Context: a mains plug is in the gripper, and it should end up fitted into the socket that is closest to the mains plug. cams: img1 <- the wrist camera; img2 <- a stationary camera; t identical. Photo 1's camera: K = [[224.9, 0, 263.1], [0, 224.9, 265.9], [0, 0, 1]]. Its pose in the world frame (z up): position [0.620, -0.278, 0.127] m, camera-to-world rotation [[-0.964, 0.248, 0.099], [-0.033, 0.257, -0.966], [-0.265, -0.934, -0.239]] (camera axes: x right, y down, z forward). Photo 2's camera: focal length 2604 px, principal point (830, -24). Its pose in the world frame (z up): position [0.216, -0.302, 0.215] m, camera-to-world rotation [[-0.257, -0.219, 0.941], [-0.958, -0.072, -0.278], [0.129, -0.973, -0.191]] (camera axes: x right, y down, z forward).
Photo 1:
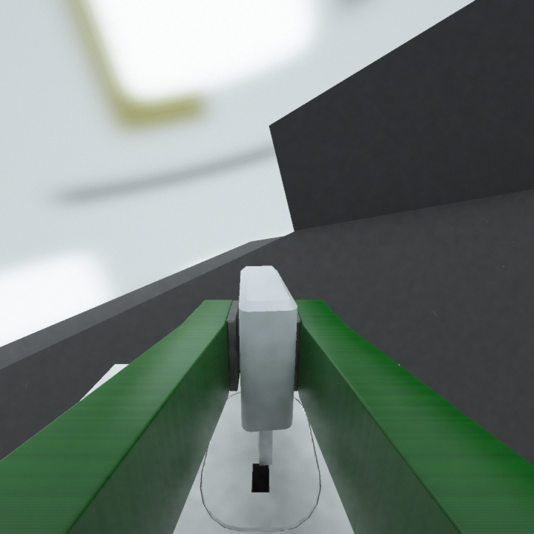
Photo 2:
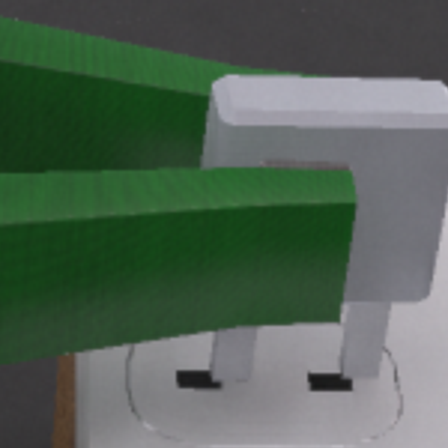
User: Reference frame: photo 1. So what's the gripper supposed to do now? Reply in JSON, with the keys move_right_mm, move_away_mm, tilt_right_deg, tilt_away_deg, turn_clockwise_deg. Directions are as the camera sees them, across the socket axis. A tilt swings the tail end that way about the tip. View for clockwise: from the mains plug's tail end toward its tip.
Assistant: {"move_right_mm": -0.4, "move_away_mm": -4.7, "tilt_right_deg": 0, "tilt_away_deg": -1, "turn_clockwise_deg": 5}

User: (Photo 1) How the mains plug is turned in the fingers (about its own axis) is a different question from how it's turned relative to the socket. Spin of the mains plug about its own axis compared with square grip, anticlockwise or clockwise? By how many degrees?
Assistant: 5 degrees anticlockwise

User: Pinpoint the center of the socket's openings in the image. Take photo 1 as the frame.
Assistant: (261, 440)

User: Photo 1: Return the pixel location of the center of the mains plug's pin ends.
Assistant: (262, 424)

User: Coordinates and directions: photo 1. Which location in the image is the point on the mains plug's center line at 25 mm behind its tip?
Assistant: (262, 365)

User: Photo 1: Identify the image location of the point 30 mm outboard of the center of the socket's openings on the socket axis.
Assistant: (260, 367)

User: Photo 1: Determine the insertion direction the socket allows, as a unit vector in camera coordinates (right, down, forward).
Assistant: [0.00, 0.97, 0.25]

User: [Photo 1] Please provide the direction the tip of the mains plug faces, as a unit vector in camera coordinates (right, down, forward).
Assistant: [-0.01, 0.97, 0.23]

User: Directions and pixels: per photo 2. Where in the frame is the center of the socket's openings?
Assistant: (265, 380)

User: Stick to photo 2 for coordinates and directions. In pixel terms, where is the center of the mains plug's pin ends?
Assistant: (294, 374)

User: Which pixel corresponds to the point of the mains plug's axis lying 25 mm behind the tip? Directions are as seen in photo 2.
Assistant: (313, 252)

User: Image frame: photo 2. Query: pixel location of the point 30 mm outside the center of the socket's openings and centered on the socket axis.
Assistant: (284, 233)

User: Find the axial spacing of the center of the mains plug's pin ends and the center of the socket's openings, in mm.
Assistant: 1.8

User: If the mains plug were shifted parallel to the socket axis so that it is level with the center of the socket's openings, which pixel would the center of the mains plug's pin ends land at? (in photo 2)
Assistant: (293, 382)

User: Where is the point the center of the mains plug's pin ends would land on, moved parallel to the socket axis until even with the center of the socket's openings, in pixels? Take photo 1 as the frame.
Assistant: (262, 428)
